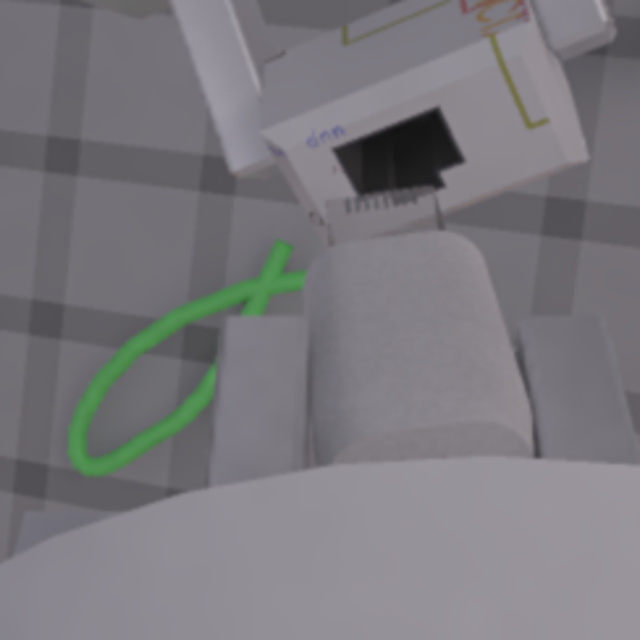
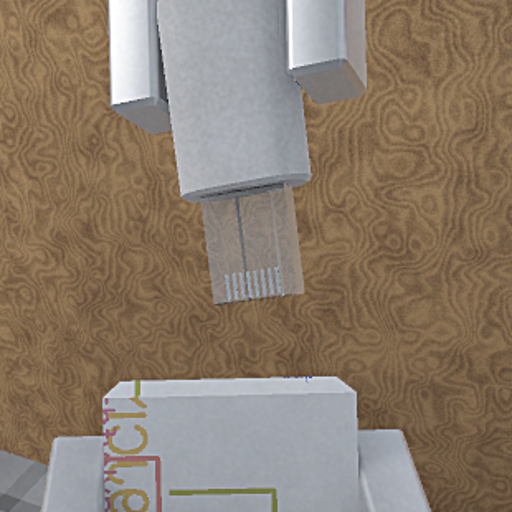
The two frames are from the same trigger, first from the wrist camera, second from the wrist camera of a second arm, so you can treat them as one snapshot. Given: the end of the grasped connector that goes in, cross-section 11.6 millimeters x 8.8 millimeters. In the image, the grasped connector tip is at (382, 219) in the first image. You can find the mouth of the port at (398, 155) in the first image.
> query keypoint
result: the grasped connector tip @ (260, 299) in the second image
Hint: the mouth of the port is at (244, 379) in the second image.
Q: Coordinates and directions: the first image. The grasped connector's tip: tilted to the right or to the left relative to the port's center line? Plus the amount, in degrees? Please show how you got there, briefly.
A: Tip at (382, 219)
30 mm back along its center line: (410, 371)
If it were straight, that would be at (390, 411)
The difference has a component of 21.9 px to the right
At about 11.3 px/mm, that's 21.9 / 11.3 = 1.9 mm
Its back end leans asin(1.9 / 30) = 4° that way, so its tip points to the left
Answer: 4° left
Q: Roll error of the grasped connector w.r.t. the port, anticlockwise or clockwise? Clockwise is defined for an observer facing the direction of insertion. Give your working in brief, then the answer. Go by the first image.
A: Across its tip, its midline runs from (328, 226) to (435, 212)
Matched to the port, that would run from (333, 240) to (431, 197)
So it's rolled about 18° clockwise
Answer: clockwise
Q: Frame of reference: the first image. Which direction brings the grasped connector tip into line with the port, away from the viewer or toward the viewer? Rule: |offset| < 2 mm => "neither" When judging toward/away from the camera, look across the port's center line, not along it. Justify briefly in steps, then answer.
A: The first image: tip at (382, 219), port at (398, 155)
The second image: tip at (260, 299), port at (244, 379)
Let g be the gap along the axis, d the offset away from the first image's camera, and s the offset to the right in the first image
s ≈ -2.2 mm
In the first image it looks 6.7 mm out along the axis: 0.53 g + 0.84 d + 0.01 s = 6.7
In the second image it looks 11.1 mm out along the axis: 1.0 g - 0.02 d - 0.01 s = 11.1
Solving: g = 11.1 mm, d = 1.0 mm
Answer: neither
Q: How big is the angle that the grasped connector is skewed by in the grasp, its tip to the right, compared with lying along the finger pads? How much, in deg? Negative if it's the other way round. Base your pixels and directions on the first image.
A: -3
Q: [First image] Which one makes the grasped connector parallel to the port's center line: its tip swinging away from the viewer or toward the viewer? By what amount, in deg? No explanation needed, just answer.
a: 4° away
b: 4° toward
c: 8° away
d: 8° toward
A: d
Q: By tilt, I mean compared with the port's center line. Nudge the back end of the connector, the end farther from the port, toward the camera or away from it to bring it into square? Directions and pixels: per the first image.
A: Away from it
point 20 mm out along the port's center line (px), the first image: (405, 260)
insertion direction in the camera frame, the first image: [0.02, -0.60, 0.80]
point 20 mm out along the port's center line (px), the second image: (241, 236)
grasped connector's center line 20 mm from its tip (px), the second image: (241, 154)
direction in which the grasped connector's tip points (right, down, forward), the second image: [0.14, 0.99, 0.10]
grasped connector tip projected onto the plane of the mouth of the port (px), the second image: (261, 379)
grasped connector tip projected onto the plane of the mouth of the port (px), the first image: (379, 163)
